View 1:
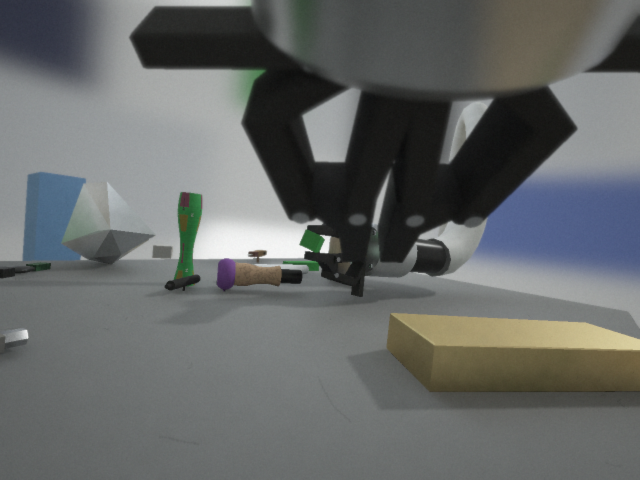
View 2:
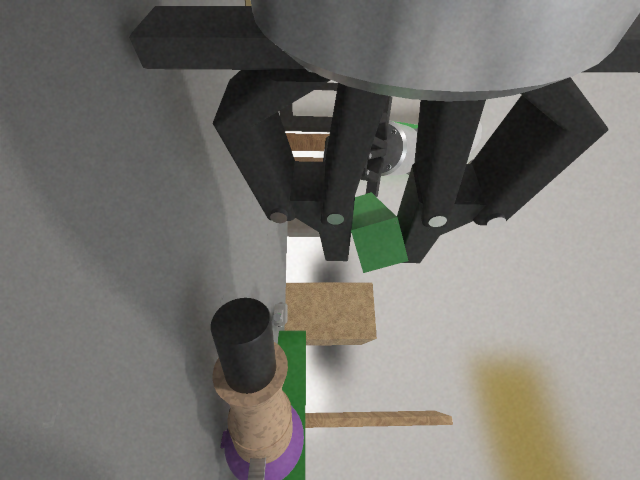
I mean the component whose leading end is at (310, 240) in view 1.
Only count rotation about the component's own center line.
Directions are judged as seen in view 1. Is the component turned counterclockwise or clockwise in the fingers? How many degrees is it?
18.2 degrees clockwise
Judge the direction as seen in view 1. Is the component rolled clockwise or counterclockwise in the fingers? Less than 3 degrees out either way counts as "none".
Clockwise
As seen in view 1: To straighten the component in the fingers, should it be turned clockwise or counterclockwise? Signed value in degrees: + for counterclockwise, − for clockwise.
+18.2
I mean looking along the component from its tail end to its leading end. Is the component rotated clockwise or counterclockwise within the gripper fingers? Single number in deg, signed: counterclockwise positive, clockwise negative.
+18.2
